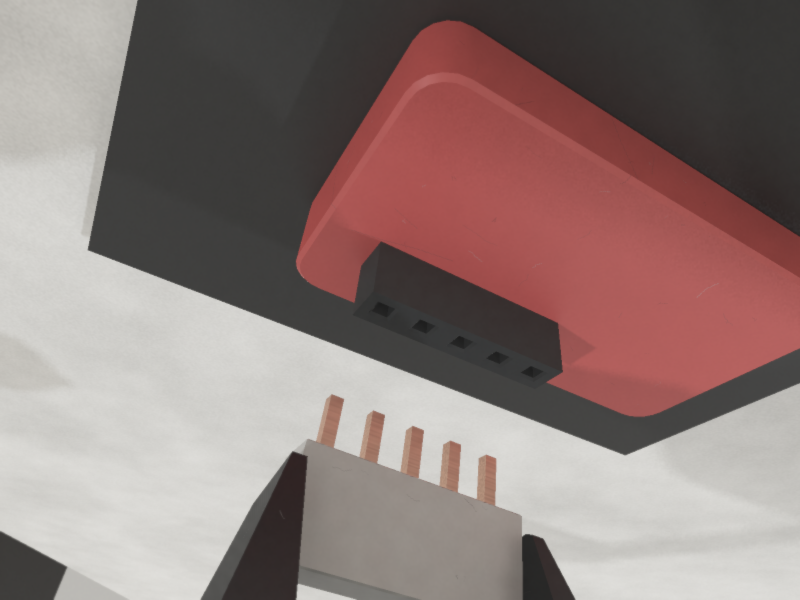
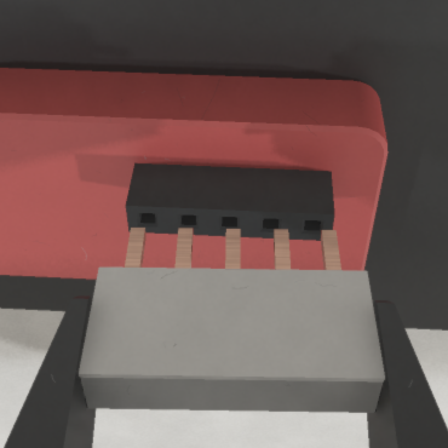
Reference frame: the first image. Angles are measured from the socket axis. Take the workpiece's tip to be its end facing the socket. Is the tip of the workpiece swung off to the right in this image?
Yes.

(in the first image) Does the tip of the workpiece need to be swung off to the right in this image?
No.

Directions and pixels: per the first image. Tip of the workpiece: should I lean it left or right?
Left.

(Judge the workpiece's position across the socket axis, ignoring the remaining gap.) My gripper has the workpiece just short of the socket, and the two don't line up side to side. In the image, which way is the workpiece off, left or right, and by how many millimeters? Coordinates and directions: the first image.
Left, 7.4 mm

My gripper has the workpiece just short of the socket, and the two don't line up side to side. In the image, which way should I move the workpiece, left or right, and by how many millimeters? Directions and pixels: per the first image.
Right, 7.4 mm

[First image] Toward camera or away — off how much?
9.9 mm away from the camera.

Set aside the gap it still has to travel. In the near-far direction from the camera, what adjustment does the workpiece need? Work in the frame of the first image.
Move it nearer the camera.
